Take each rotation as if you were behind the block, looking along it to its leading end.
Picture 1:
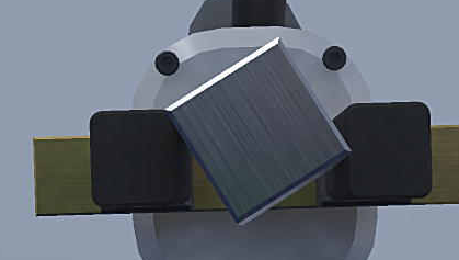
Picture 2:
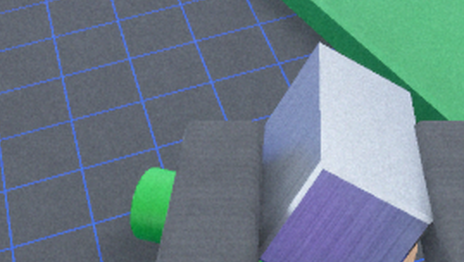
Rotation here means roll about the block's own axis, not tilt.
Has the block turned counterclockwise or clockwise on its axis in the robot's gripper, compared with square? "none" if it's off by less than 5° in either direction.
clockwise

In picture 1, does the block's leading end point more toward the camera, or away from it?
toward

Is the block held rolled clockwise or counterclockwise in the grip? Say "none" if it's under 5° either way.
clockwise
